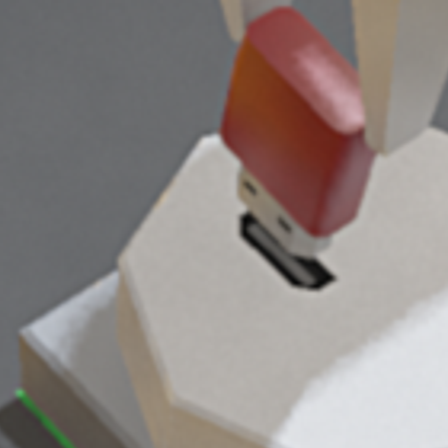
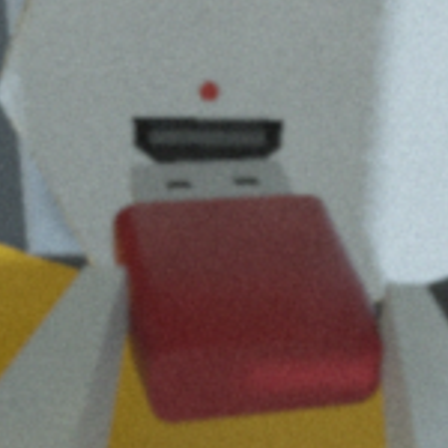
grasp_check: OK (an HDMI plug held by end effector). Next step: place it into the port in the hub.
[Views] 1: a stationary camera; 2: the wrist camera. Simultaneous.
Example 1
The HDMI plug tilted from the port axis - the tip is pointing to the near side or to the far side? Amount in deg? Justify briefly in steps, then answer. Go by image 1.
If it were straight, the HDMI plug would be seen about 38° from end-on
It's seen about 33° from end-on
Its back end leans 38 - 33 = 5° to the near side, so its tip points to the far side
Answer: 5° to the far side
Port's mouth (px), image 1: (282, 250)
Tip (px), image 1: (277, 216)
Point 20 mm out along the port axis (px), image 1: (293, 145)
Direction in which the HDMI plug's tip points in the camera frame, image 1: [0.01, 0.50, 0.87]
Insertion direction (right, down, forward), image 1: [0.07, 0.58, 0.81]
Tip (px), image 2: (204, 182)
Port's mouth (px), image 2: (208, 141)
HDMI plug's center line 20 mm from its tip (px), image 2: (244, 301)
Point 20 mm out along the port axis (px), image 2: (218, 248)
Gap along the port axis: 6.8 mm
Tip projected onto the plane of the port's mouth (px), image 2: (201, 149)
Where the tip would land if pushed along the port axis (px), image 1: (273, 251)
